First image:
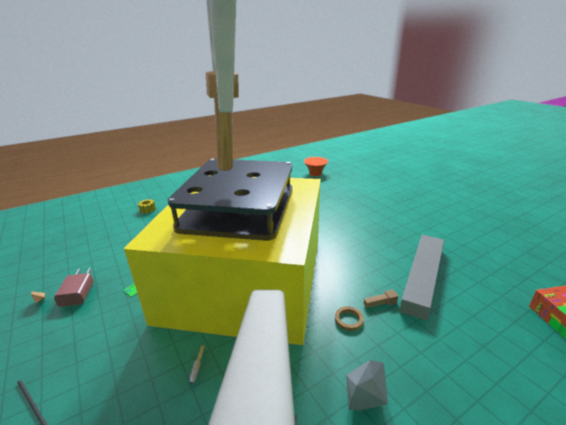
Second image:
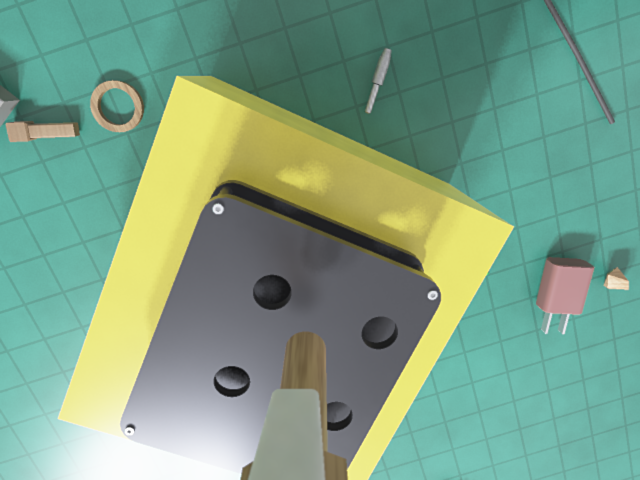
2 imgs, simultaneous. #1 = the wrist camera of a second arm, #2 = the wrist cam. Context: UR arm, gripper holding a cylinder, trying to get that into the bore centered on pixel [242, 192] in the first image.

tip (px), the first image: (225, 168)
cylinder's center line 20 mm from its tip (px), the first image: (224, 148)
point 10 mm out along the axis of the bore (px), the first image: (241, 183)
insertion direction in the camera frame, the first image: [0.02, 0.88, 0.48]
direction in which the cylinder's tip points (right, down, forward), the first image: [-0.05, 0.88, 0.48]
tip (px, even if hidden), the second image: (305, 347)
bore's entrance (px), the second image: (272, 292)
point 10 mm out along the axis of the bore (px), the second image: (271, 303)
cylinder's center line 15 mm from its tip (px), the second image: (304, 369)
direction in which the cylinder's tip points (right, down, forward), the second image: [0.00, -0.30, 0.95]
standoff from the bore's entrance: 21.5 mm
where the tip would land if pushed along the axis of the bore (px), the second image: (303, 320)
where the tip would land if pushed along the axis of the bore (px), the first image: (227, 188)
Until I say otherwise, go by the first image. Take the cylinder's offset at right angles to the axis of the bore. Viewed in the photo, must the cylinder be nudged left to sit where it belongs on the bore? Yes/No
No
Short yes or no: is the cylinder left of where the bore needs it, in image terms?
Yes
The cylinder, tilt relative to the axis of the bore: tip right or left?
left
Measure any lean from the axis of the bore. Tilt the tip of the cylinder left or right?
Right
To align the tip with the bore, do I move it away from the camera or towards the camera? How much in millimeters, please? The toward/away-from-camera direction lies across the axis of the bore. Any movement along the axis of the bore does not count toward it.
11.9 mm towards
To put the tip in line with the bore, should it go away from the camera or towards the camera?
towards
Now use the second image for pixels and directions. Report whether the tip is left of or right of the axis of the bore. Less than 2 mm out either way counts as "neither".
right
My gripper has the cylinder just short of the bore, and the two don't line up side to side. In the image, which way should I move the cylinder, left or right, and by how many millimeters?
Left, 12.7 mm
